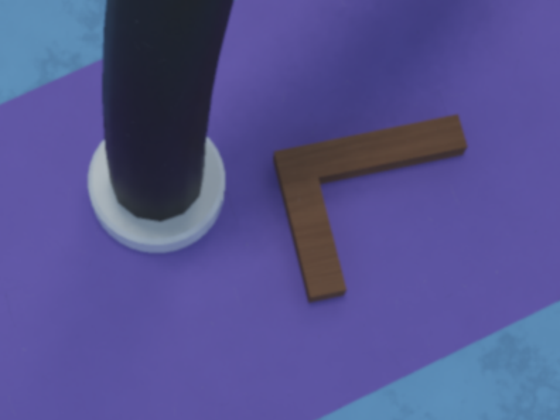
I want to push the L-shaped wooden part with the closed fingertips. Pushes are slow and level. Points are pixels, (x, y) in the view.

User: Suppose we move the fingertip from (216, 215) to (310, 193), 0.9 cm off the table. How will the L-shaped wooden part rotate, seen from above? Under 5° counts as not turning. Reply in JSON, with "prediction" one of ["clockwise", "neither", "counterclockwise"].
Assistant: {"prediction": "neither"}
